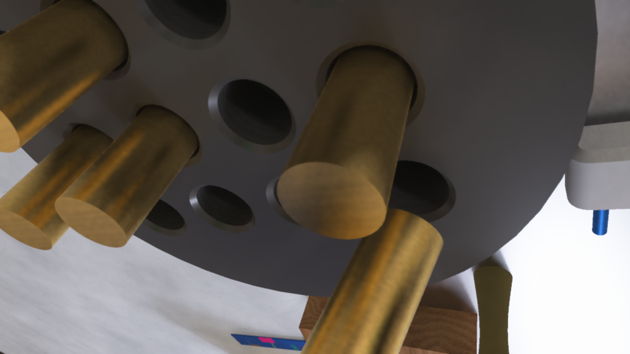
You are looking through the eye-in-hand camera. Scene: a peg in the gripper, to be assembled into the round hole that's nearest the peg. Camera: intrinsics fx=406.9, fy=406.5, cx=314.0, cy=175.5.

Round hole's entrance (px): [407, 193]
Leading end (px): [407, 231]
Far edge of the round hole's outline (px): [403, 218]
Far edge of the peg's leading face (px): [405, 248]
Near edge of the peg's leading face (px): [409, 212]
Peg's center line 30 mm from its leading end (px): [362, 325]
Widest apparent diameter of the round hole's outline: 80 px
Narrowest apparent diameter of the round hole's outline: 53 px
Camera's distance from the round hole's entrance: 12.6 cm
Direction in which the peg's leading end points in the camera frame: [0.49, -0.73, 0.47]
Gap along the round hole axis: 11.1 mm
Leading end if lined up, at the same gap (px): [402, 222]
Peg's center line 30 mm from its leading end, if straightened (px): [391, 328]
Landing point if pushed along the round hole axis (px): [411, 203]

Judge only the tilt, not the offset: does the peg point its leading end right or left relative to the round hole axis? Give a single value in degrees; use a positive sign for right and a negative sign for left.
14

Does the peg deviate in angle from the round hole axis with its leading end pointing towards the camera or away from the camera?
Towards

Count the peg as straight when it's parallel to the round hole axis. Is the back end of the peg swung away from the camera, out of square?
Yes

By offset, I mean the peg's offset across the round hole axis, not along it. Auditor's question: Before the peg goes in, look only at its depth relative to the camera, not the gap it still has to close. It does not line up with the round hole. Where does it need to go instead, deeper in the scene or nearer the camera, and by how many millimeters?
Nearer the camera, 3.9 mm

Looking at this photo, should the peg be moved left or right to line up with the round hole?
It should be moved left.
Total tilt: 17°
